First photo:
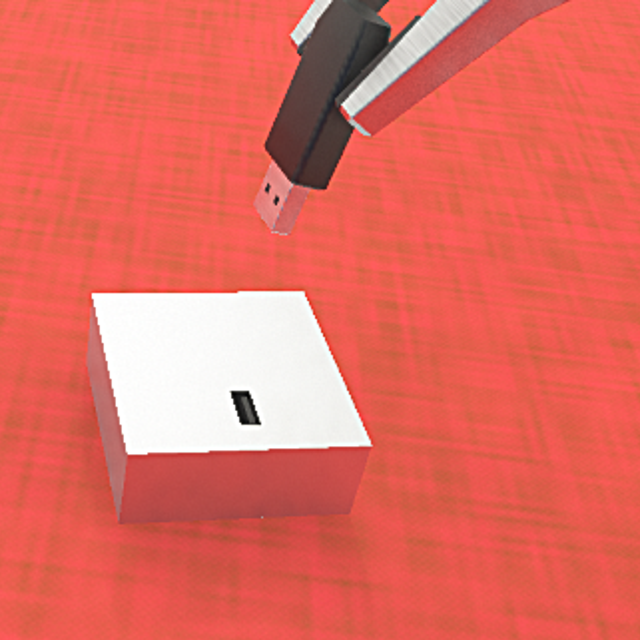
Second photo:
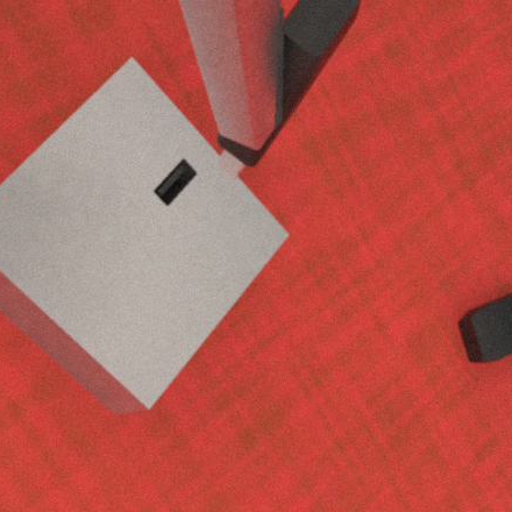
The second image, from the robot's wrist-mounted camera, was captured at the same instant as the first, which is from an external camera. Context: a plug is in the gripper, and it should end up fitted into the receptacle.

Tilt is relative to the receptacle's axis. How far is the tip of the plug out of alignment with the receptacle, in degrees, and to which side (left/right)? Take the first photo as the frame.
12 degrees, left
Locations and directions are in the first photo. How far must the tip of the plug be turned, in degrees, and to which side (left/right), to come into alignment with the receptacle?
12 degrees, right
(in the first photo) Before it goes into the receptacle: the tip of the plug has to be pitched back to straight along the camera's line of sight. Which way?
Away from the lens
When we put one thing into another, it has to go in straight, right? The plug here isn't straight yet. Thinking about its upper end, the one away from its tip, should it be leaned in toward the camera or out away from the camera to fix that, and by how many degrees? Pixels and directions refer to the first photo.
In toward the camera, 9 degrees.
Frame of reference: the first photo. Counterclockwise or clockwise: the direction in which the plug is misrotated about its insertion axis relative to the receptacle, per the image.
counterclockwise
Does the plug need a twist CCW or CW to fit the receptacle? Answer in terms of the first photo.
It needs a 5° twist CW.
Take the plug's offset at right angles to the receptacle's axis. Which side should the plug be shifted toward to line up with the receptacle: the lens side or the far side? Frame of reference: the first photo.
the lens side
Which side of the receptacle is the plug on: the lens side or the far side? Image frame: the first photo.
the far side
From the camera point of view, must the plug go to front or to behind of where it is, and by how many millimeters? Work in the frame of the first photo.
To front, 9.4 mm
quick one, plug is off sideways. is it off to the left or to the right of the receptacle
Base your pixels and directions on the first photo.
to the left
